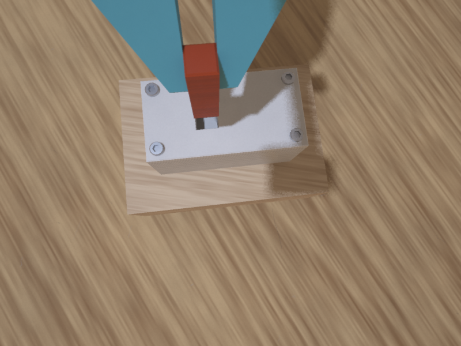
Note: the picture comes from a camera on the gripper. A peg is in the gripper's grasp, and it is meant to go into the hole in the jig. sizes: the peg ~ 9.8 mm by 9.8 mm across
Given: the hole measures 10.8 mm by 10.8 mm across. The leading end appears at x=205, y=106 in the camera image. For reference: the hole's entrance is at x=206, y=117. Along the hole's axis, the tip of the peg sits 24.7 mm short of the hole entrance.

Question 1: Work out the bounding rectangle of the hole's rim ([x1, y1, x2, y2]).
[194, 106, 218, 129]
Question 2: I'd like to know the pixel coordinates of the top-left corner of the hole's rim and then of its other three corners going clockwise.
x=194, y=108, x=216, y=106, x=218, y=127, x=196, y=129
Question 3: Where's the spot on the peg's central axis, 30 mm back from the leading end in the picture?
x=201, y=71
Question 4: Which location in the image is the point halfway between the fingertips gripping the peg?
x=203, y=85
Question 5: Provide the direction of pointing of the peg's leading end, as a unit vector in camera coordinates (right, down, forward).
[-0.04, 0.15, 0.99]
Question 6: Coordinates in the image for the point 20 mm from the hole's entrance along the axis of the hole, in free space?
x=204, y=102
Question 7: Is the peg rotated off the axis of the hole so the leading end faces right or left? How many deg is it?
0°
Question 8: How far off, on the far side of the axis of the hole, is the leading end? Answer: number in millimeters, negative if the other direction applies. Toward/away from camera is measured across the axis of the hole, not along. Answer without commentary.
-3.5
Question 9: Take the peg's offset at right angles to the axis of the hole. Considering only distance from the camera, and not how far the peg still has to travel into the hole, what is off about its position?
It is too close to the camera
